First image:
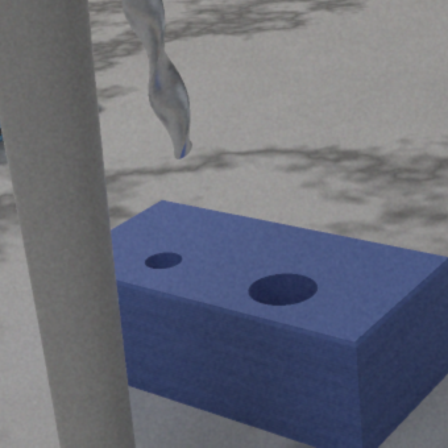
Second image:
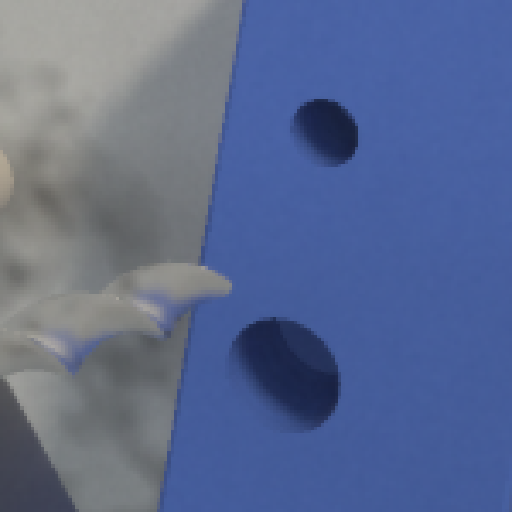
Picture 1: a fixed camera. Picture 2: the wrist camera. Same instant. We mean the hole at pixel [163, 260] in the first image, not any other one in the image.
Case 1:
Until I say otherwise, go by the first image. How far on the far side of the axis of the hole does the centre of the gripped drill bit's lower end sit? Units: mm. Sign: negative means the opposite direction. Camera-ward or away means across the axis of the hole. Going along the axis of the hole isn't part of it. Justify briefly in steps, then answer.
The first image: leading end at (183, 149), hole at (163, 260)
The second image: leading end at (200, 286), hole at (324, 133)
Let g be the gap along the axis, d the offset away from the first image's camera, and s the offset to the right in the first image
s ≈ 6.4 mm
In the first image it looks 20.3 mm out along the axis: 0.91 g + 0.42 d - 0.01 s = 20.3
In the second image it looks 20.2 mm out along the axis: 0.32 g - 0.93 d + 0.2 s = 20.2
Solving: g = 27.4 mm, d = -10.9 mm
So: -10.9
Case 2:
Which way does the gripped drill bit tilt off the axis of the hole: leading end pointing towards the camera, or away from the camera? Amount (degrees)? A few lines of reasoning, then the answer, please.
If it were straight, the gripped drill bit would be seen about 70° from end-on
It's seen about 65° from end-on
Its tail end leans 70 - 65 = 5° towards the camera, so its leading end points away from the camera
So: Away, 5°
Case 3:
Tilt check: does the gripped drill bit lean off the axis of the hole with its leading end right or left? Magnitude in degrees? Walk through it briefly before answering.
Leading end at (183, 149)
20 mm back along its center line: (156, 55)
If it were straight, that would be at (172, 48)
The difference has a component of 16.4 px left
At about 5.43 px/mm, that's 16.4 / 5.43 = 3.0 mm
Its tail end leans asin(3.0 / 20) = 9° that way, so its leading end points right
So: Right, 9°
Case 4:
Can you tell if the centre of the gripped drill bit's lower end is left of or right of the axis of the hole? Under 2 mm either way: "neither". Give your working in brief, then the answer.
Leading end at (183, 149), hole at (163, 260)
Gap along the axis ≈ 27.6 mm
Pushed straight in, it lands at (197, 280)
Its miss has a component of 31.6 px right
Scale that way ≈ 4.95 px/mm
Offset = 31.6 / 4.95 = 6.4 mm
So: Right
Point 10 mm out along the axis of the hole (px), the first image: (158, 216)
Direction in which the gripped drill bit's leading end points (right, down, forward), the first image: [0.25, 0.88, 0.41]
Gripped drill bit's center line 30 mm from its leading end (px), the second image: (52, 339)
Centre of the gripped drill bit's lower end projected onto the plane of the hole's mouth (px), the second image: (272, 222)
